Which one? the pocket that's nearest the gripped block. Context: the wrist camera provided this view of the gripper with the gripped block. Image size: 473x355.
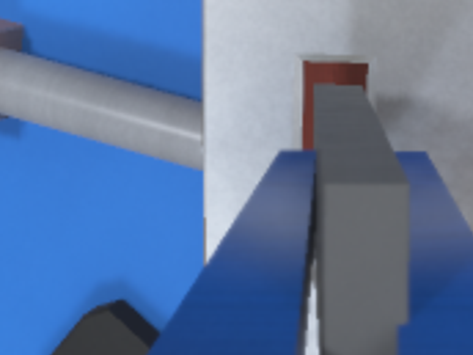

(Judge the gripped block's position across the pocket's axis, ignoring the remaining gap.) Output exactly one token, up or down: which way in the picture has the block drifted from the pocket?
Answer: up
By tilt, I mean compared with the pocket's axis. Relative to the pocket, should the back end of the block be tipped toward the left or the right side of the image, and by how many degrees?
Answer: Toward the left side, 3 degrees
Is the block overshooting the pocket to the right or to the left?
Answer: right
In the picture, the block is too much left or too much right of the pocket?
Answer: Too much right
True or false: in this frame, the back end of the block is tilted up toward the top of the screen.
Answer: True
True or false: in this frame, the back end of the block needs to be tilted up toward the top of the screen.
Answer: False
